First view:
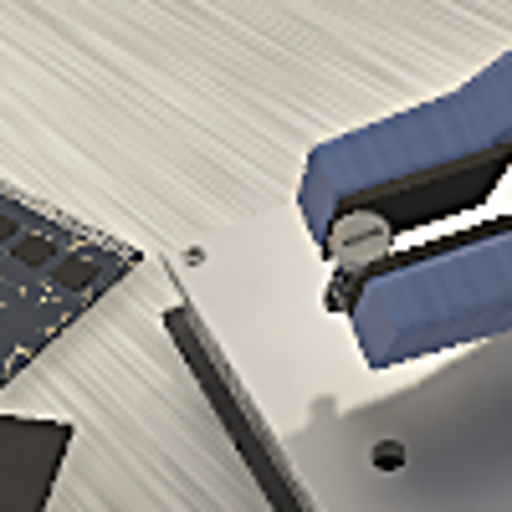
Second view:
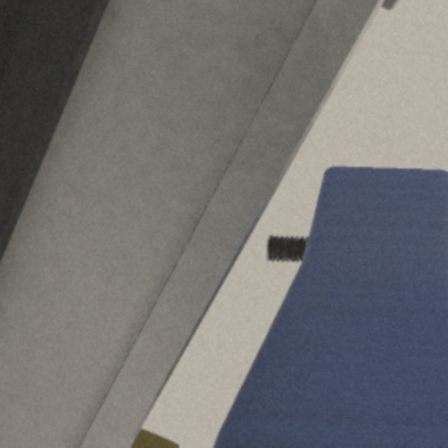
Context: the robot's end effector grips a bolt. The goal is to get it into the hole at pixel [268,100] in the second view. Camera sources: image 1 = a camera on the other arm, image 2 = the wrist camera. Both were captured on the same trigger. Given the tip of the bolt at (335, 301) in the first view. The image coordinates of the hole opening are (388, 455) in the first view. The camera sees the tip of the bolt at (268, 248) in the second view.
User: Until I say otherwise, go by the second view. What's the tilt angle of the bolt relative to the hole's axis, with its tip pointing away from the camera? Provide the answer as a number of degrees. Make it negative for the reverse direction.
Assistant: 15
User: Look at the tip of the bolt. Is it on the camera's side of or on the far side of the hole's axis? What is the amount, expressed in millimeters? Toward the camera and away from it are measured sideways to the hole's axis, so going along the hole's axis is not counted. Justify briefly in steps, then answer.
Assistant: The second view: tip at (268, 248), hole at (268, 100)
The first view: tip at (335, 301), hole at (388, 455)
Let g be the gap along the axis, d the offset away from the second view's camera, and s the offset downward in the second view
s ≈ 23.2 mm
In the second view it looks 11.8 mm out along the axis: 1.0 g - 0.05 d = 11.8
In the first view it looks -8.9 mm across the axis (right is positive): -0.99 d + 0.16 s = -8.9
Solving: g = 12.4 mm, d = 12.7 mm
=> 12.7 mm to the far side
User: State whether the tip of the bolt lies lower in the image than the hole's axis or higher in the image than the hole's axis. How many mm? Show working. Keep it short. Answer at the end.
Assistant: Tip at (268, 248), hole at (268, 100)
Gap along the axis ≈ 12.4 mm
Pushed straight in, it lands at (206, 220)
Its miss has a component of 134.5 px down in the image
Scale that way ≈ 5.81 px/mm
Offset = 134.5 / 5.81 = 23.1 mm
=> 23.1 mm lower
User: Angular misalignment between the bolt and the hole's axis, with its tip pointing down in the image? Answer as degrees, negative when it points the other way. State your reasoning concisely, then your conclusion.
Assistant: Tip at (268, 248)
10 mm back along its center line: (322, 250)
If it were straight, that would be at (317, 270)
The difference has a component of 21.6 px up in the image
At about 5.7 px/mm, that's 21.6 / 5.7 = 3.8 mm
Its tail end leans asin(3.8 / 10) = 22° that way, so its tip points down in the image
=> 22
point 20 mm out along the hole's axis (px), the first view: (387, 381)
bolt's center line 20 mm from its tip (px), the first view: (352, 262)
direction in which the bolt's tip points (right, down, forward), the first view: [-0.16, 0.27, 0.95]
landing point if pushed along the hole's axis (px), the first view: (338, 346)
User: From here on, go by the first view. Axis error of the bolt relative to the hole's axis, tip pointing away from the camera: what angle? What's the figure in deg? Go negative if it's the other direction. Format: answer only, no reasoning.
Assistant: 25
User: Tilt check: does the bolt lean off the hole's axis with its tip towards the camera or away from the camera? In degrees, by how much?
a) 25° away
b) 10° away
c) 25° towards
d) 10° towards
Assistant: a
